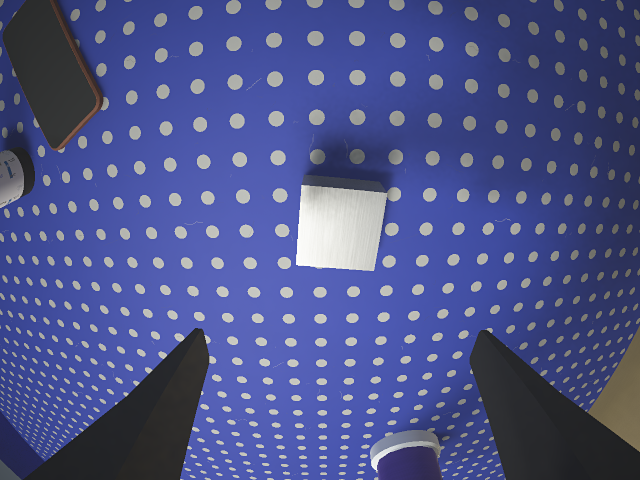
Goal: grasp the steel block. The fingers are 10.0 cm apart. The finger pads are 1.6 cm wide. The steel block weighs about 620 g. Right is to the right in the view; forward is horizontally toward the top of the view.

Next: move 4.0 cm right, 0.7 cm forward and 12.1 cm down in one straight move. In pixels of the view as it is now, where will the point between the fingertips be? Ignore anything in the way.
[392, 214]

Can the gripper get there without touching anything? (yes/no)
no

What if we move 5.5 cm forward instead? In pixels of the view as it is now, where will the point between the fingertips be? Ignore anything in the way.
[352, 197]

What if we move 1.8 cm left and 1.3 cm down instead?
[296, 326]
